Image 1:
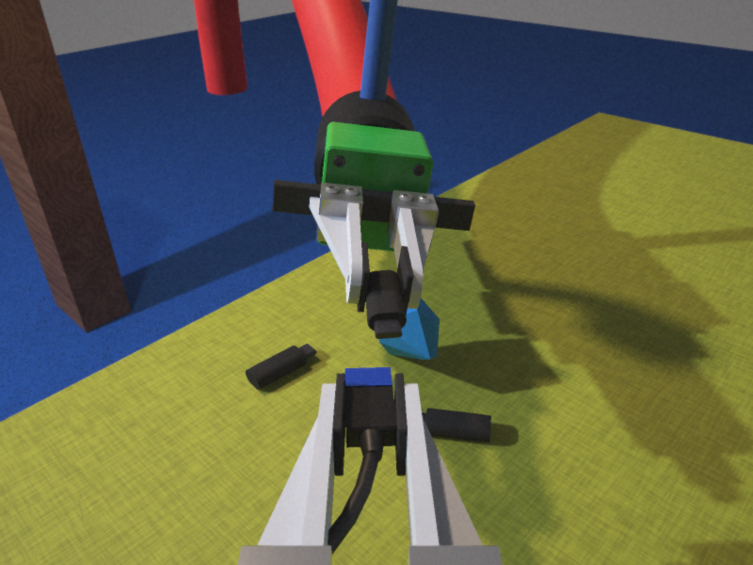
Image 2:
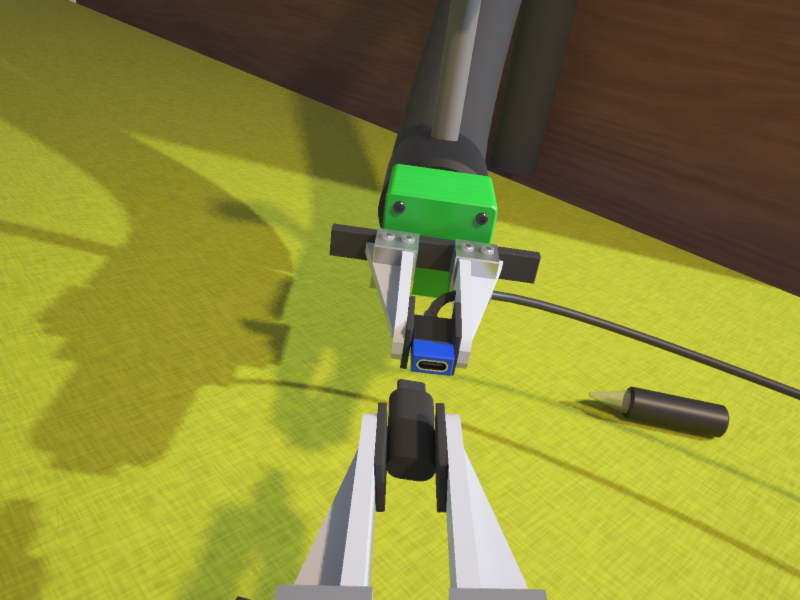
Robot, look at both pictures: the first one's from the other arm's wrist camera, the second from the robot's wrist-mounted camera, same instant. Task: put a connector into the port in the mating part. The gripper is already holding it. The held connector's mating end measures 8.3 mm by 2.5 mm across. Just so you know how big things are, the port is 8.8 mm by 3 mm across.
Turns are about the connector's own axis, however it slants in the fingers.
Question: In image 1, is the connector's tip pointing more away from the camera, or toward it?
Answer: toward

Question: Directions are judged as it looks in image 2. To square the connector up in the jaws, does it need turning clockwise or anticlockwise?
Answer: anticlockwise
